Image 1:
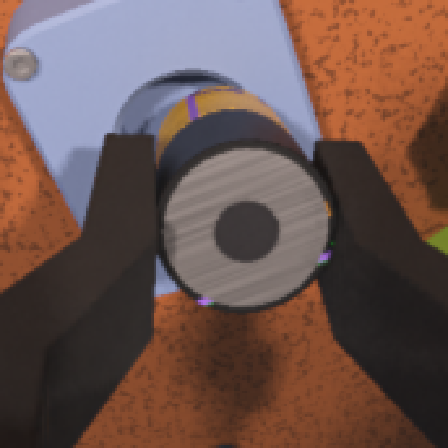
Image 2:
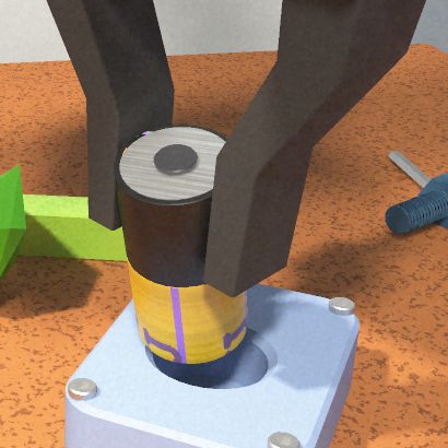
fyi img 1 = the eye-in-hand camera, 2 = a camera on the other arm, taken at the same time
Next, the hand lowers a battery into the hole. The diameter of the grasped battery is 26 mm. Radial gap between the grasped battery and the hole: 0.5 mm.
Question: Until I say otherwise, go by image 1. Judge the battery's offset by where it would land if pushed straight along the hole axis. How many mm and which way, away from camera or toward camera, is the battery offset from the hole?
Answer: 1.7 mm away from the camera.
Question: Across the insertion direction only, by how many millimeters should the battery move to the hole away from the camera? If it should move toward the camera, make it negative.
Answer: -1.7 mm
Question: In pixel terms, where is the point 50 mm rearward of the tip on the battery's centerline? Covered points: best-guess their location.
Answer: (246, 230)
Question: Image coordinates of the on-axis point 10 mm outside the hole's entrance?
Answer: (194, 163)
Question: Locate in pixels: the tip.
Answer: (221, 150)
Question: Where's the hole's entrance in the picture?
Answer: (187, 137)
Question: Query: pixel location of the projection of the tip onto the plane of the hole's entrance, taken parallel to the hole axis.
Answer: (217, 136)
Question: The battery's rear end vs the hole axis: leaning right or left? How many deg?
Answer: 0 degrees
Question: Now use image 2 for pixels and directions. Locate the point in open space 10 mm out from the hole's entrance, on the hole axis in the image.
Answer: (213, 314)
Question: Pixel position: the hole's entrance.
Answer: (210, 351)
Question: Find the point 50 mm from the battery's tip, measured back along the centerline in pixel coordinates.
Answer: (175, 161)
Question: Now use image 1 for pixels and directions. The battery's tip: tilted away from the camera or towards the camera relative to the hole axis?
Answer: away
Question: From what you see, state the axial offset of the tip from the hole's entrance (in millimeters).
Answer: 5.4 mm
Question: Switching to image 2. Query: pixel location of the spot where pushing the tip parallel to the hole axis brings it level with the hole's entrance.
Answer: (190, 341)
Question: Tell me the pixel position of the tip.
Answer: (192, 322)
